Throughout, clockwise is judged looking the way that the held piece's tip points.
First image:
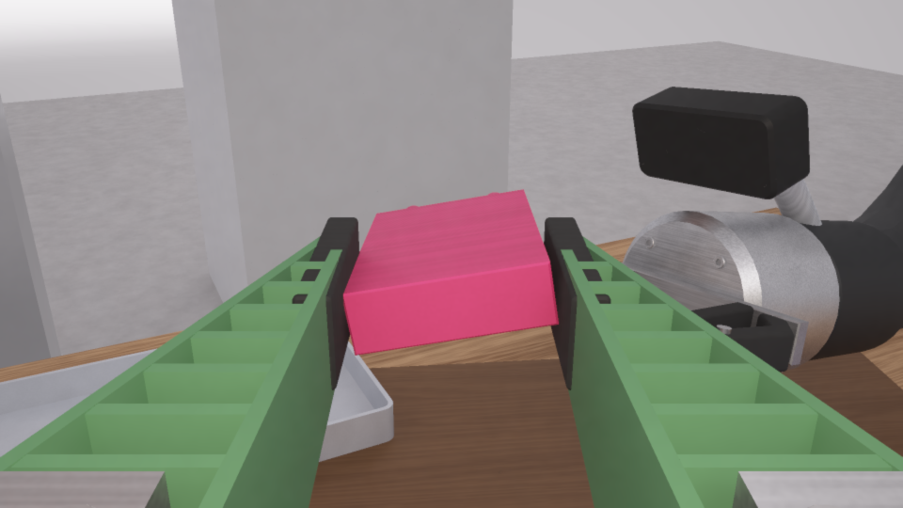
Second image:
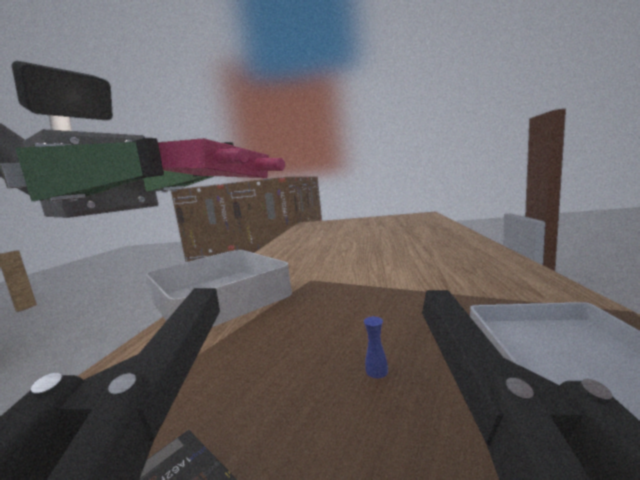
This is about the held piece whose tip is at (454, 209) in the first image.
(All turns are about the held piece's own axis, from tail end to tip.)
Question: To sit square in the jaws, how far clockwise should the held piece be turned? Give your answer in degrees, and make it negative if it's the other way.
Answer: +10

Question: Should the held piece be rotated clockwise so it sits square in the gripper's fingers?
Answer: Yes

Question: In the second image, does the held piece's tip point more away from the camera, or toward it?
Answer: Toward
